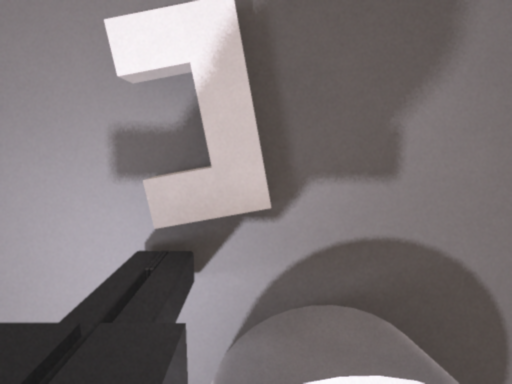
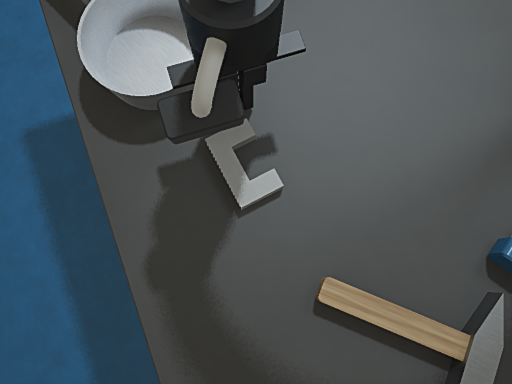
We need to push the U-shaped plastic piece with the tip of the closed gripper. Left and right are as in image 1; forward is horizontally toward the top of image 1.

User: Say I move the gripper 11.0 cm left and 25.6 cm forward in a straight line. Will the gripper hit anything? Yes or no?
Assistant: Yes
